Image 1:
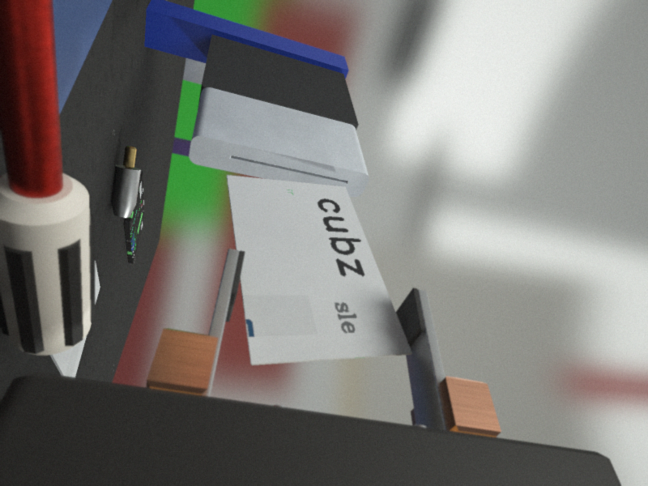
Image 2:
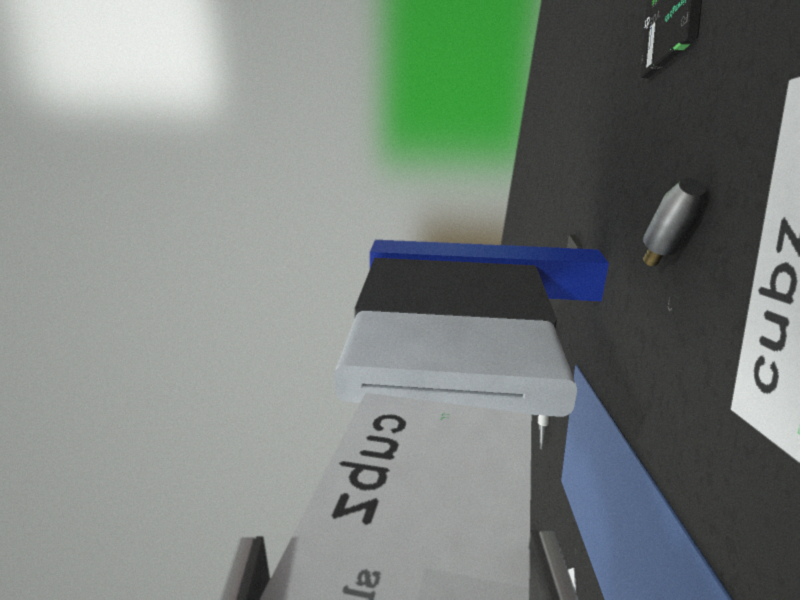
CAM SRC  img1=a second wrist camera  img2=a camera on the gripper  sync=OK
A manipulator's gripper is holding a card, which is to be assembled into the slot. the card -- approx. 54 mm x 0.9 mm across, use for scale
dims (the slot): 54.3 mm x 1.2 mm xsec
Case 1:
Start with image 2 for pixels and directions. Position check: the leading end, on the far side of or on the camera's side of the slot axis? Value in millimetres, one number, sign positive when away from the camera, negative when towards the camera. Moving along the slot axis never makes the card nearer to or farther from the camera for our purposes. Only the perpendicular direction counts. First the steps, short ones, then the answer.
Image 2: leading end at (445, 403), slot at (442, 390)
Image 1: leading end at (289, 181), slot at (291, 170)
Let g be the gap along the axis, d the offset away from image 2's camera, and s the offset to the right in image 2
s ≈ 1.3 mm
In image 2 it looks 4.0 mm out along the axis: 0.56 g + 0.83 d - 0.01 s = 4.0
In image 1 it looks 4.9 mm out along the axis: 0.59 g - 0.77 d - 0.25 s = 4.9
Solving: g = 8.1 mm, d = -0.6 mm
=> -0.6

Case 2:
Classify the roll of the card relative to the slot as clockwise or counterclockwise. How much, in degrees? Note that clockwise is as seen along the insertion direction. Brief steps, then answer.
Across its leading end, its midline runs from (369, 393) to (526, 413)
Matched to the slot, that would run from (369, 392) to (526, 415)
So it's rolled about 2° counterclockwise
=> counterclockwise, 2°

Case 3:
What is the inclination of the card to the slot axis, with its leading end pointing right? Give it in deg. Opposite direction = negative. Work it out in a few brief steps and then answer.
Leading end at (445, 403)
50 mm back along its center line: (414, 523)
If it were straight, that would be at (442, 527)
The difference has a component of 28.7 px left
At about 4.19 px/mm, that's 28.7 / 4.19 = 6.8 mm
Its tail end leans asin(6.8 / 50) = 8° that way, so its leading end points right
=> 8

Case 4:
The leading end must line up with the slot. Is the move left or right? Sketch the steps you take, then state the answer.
Leading end at (445, 403), slot at (442, 390)
Gap along the axis ≈ 8.0 mm
Pushed straight in, it lands at (446, 389)
Its miss has a component of 3.9 px right
Scale that way ≈ 2.97 px/mm
Offset = 3.9 / 2.97 = 1.3 mm
=> left

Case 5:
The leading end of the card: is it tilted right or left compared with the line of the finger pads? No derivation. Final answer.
right

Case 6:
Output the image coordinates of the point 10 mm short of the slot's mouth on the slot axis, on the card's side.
(441, 408)

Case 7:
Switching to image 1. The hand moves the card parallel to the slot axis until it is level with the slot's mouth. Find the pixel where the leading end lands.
(288, 170)

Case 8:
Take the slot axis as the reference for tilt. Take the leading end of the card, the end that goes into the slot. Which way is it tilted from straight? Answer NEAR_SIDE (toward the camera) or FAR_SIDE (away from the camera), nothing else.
NEAR_SIDE

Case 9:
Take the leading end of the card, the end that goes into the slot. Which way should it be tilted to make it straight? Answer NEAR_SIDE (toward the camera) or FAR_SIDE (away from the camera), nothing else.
FAR_SIDE
